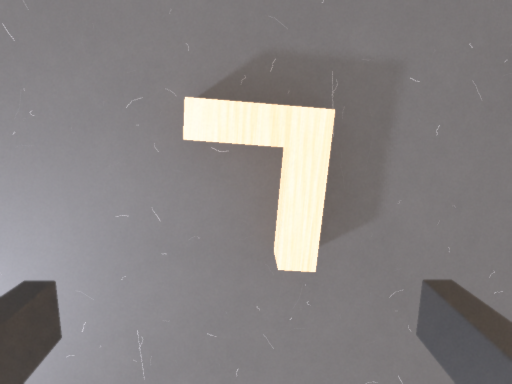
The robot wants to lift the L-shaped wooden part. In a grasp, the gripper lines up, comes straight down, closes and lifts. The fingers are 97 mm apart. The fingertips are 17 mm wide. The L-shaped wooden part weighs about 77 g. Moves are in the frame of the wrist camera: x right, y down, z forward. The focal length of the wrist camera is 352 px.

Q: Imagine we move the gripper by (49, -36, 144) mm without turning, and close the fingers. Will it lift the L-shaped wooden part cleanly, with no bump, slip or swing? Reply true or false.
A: true

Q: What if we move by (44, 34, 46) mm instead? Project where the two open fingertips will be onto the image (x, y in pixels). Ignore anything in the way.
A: (234, 358) and (474, 355)

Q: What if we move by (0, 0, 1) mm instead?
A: (61, 308) and (416, 306)
